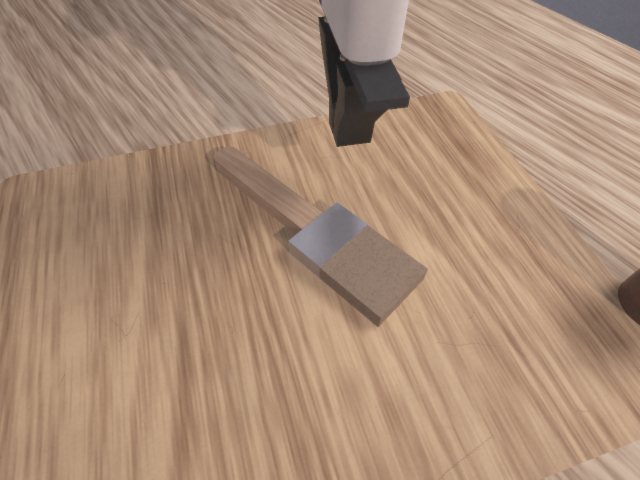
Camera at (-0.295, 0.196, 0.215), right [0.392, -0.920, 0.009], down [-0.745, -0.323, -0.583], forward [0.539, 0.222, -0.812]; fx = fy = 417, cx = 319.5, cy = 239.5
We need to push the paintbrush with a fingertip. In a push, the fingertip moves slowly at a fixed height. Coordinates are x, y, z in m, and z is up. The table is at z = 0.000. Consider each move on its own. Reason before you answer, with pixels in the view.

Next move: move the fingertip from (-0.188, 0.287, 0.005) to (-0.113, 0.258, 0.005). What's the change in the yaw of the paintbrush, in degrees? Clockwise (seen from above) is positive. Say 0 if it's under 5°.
Center of mass: (317, 230)
Path: (246, 263) to (337, 190)
Looking along the push, its line passes 0.014 m left of the center of mass.
Pushing on the left turns it clockwise.
Answer: 36

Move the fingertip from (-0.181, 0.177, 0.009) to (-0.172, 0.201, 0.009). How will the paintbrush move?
Center of mass: (317, 230)
Path: (432, 317) to (393, 287)
The line of the push goes through the center of mass.
That leaves almost no lever to turn it.
Answer: It slides along with almost no turn.
